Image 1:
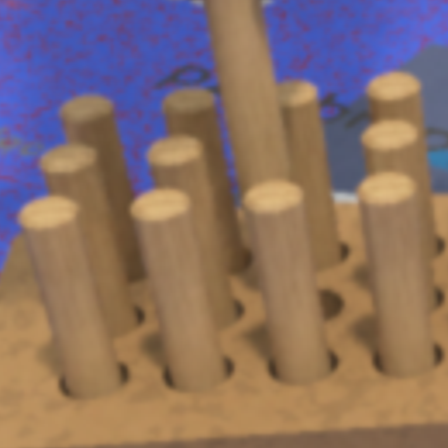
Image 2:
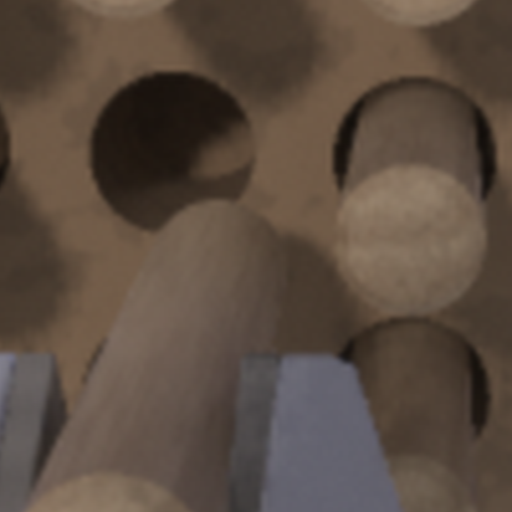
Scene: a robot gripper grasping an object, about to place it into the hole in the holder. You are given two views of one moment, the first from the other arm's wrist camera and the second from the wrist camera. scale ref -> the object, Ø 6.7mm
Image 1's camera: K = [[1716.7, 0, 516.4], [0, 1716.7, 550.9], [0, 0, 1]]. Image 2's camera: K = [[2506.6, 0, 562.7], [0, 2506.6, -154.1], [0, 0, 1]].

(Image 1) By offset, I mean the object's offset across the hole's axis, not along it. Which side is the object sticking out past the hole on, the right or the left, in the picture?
left
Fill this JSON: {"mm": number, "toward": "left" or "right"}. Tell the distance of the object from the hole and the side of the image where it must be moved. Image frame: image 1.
{"mm": 2.9, "toward": "right"}
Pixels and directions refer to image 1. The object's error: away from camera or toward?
Away from the camera.
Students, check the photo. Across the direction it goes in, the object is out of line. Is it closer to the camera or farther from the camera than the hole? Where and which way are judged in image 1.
Farther
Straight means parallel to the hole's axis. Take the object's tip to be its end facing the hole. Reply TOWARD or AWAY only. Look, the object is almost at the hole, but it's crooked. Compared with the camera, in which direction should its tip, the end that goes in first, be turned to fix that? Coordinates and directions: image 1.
AWAY
